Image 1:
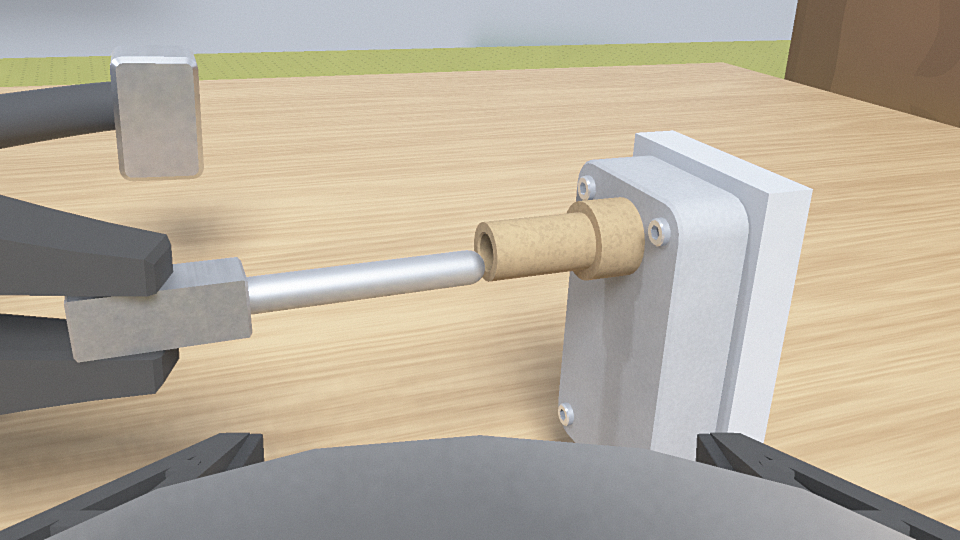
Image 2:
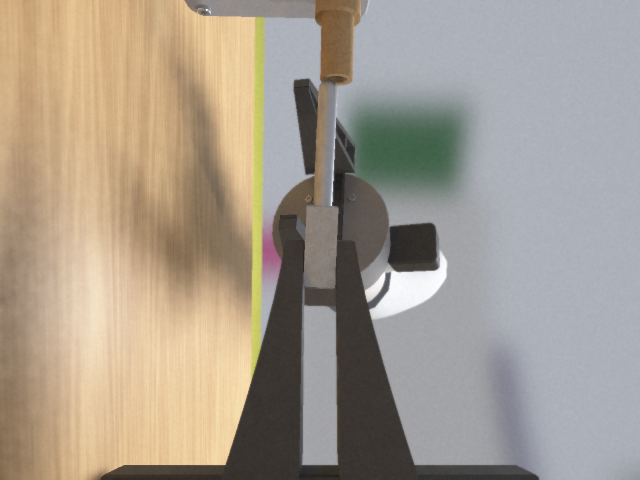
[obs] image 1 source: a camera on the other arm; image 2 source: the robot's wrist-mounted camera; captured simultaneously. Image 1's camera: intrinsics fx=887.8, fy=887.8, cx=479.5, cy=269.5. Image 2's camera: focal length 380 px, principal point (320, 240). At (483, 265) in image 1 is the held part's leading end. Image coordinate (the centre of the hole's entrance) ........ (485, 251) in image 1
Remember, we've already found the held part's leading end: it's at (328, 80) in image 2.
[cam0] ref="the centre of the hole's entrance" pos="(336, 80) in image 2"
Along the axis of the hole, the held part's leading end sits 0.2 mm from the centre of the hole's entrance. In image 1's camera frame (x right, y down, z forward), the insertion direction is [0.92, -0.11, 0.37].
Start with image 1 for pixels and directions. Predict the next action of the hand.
Tilt the held part's rear end 2 deg towards the camera, pivoting on its tip. Shift the held part 2.3 mm up in the image and 1.1 mm towards the camera. Then slide it straight in.
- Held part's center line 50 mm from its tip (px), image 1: (182, 304)
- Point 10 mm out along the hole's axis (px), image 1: (430, 258)
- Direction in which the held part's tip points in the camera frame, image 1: [0.94, -0.12, 0.33]
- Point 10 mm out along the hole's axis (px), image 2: (335, 111)
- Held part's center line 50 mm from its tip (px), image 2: (321, 236)
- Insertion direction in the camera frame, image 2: [0.02, -1.00, -0.05]
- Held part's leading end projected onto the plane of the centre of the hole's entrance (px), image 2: (328, 79)
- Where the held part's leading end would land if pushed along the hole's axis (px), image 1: (484, 265)
